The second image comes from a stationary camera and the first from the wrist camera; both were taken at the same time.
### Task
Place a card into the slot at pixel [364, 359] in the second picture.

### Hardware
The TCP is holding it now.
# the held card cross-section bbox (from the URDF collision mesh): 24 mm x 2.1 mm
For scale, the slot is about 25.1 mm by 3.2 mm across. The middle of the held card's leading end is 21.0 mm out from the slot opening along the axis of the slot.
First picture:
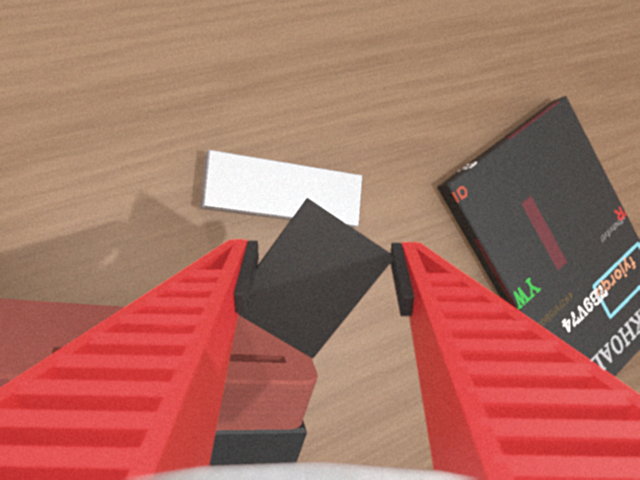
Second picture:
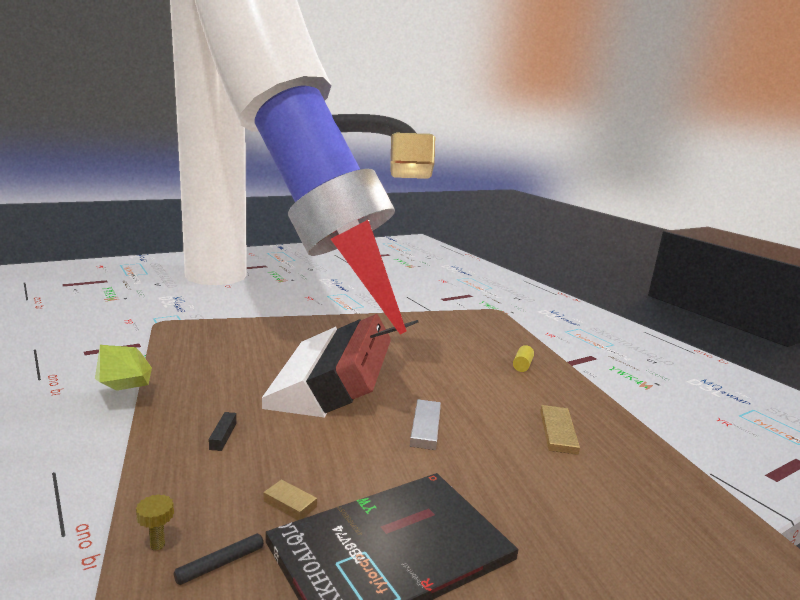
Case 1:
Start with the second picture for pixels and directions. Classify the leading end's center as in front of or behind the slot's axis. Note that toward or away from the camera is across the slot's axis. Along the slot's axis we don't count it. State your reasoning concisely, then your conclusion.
The second picture: leading end at (378, 333), slot at (364, 359)
The first picture: leading end at (271, 332), slot at (242, 357)
Let g be the gap along the axis, d the offset away from the second picture's camera, and s the offset downward in the second picture
s ≈ -14.9 mm
In the second picture it looks 18.1 mm out along the axis: 0.94 g + 0.34 d + 0.01 s = 18.1
In the first picture it looks 5.0 mm across the axis (right is positive): -1.0 d - 0.01 s = 5.0
Solving: g = 21.2 mm, d = -4.9 mm
Final answer: In front

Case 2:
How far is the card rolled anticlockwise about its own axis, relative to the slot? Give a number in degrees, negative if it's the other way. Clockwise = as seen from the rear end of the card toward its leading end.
-16

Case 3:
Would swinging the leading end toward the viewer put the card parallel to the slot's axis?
Yes

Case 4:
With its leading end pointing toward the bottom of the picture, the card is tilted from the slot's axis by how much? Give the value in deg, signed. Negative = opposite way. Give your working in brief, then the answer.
Leading end at (378, 333)
30 mm back along its center line: (408, 324)
If it were straight, that would be at (412, 319)
The difference has a component of 3.9 px toward the bottom of the picture
At about 1.29 px/mm, that's 3.9 / 1.29 = 3.0 mm
Its rear end leans asin(3.0 / 30) = 6° that way, so its leading end points toward the top of the picture
Final answer: -6

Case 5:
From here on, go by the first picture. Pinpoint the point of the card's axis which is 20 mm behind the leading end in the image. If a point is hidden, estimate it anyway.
(320, 268)

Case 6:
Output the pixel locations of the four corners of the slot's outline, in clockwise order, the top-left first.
(196, 352), (284, 355), (286, 363), (197, 360)

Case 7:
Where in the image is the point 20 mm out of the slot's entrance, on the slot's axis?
(258, 298)

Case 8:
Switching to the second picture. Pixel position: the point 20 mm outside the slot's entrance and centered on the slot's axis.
(386, 350)

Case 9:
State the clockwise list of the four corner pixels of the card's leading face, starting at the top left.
(369, 335), (386, 328), (387, 331), (370, 338)

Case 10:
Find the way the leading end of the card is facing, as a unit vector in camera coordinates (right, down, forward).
[-0.78, 0.26, 0.57]

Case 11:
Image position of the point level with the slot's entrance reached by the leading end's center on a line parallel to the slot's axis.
(355, 343)

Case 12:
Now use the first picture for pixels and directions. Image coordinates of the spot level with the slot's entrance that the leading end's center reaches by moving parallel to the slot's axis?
(252, 398)

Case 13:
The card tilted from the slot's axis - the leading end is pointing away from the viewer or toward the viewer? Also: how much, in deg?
7 degrees toward

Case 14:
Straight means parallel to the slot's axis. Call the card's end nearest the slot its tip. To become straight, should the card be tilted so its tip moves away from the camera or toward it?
It should be tilted so its tip moves away from the camera.
